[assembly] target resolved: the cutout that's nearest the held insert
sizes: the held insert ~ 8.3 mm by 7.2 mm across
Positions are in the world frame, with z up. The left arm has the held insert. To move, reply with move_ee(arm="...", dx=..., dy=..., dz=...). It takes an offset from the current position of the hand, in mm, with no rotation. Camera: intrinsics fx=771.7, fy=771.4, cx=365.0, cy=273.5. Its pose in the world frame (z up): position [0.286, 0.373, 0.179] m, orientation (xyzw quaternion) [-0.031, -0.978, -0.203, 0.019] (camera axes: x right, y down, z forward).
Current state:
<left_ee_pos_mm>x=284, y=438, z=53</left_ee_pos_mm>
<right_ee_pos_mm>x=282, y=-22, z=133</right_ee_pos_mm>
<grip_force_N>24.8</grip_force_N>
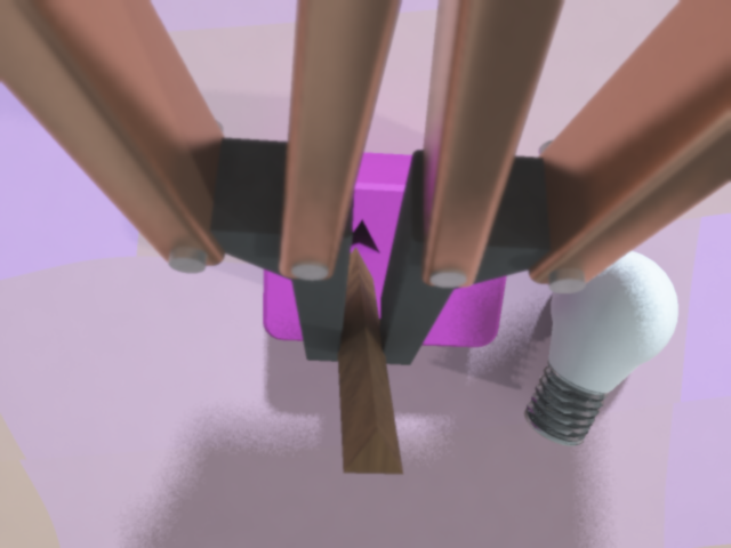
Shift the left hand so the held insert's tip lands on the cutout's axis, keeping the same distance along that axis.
move_ee(arm="left", dx=-2, dy=-4, dz=0)

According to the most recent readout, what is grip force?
24.8 N
